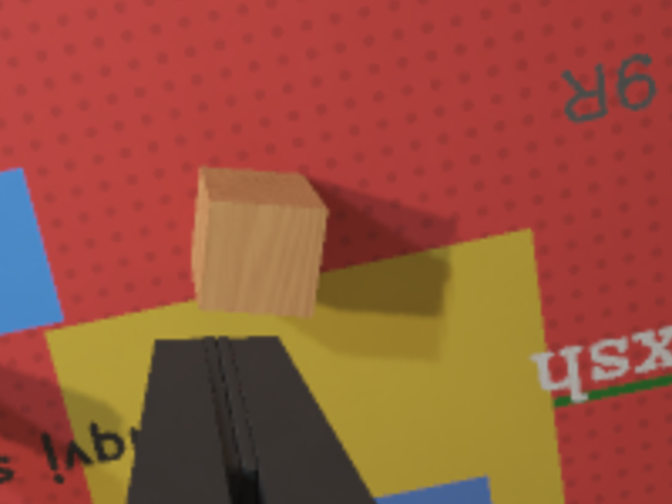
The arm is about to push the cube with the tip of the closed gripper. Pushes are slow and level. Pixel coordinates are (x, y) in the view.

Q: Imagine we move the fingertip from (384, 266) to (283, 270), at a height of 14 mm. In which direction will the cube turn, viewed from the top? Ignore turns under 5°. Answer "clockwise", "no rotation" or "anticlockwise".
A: clockwise
